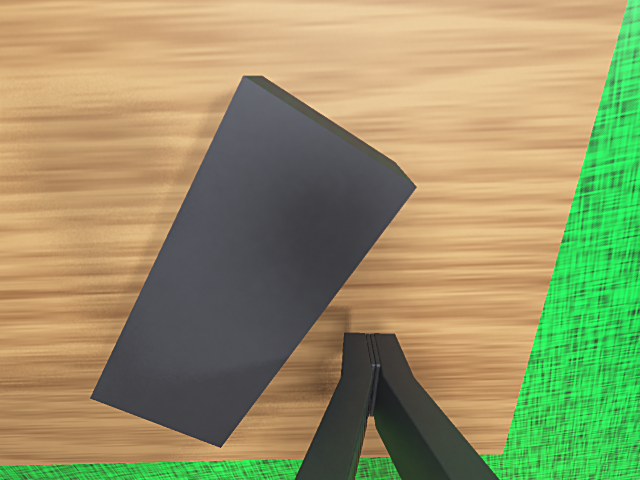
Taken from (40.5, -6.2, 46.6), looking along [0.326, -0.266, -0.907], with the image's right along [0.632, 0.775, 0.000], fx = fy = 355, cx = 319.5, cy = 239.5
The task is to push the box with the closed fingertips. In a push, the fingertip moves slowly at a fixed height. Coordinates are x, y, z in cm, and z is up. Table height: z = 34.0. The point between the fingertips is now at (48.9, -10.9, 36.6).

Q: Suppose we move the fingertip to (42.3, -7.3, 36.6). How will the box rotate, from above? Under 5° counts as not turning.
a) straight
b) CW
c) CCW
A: c

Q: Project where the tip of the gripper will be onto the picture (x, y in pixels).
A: (331, 154)

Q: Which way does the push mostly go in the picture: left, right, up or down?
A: up

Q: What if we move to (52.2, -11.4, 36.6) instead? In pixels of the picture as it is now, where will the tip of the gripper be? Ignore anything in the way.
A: (406, 413)

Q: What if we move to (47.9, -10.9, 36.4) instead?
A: (349, 337)

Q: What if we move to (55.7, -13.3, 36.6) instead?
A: (411, 475)

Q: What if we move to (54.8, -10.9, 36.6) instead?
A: (449, 442)
